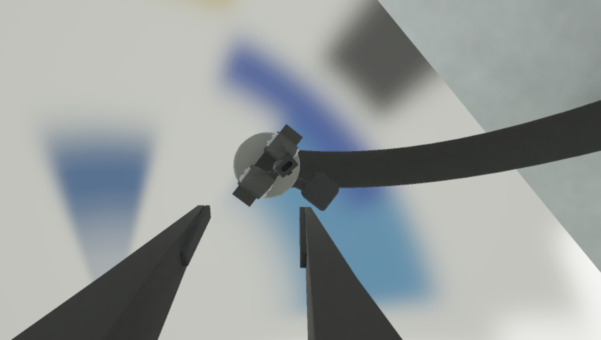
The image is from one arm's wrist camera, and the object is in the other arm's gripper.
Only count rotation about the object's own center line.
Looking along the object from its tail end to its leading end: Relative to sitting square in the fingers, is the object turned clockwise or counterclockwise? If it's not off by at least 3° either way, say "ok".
Counterclockwise

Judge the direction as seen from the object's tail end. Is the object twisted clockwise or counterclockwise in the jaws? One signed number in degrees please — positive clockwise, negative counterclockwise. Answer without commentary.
-13

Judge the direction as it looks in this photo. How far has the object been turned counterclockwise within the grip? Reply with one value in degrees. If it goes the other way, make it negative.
-13
